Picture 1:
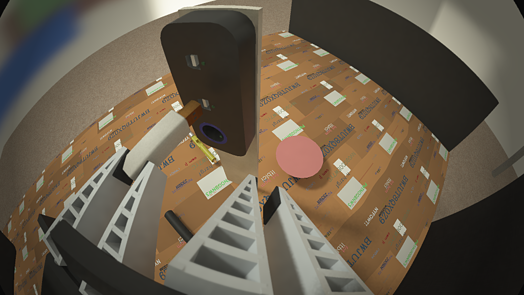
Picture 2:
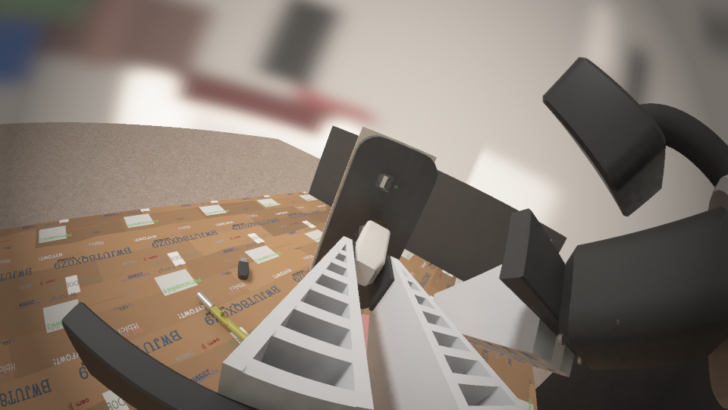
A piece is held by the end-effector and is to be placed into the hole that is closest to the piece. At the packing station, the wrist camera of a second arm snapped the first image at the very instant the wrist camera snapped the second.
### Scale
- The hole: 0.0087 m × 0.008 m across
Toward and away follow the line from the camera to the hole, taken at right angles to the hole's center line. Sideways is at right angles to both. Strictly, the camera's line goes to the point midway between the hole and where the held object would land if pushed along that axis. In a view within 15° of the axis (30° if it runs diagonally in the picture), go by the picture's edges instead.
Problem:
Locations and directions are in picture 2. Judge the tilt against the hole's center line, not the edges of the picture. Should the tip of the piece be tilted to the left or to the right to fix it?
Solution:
The tip should be tilted to the left.
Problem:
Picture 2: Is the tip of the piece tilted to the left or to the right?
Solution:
The tip is tilted to the right.
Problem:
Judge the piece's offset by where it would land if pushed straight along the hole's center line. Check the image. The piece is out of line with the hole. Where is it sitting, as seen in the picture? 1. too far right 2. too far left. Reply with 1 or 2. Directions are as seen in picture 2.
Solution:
1
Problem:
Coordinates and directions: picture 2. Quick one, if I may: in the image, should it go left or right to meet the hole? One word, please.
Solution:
left
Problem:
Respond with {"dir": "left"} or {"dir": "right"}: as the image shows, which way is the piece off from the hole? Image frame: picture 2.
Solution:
{"dir": "right"}
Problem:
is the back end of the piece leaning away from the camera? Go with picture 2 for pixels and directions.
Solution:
no
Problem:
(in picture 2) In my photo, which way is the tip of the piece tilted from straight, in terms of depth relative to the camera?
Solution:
Away from the camera
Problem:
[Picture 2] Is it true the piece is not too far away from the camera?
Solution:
Yes
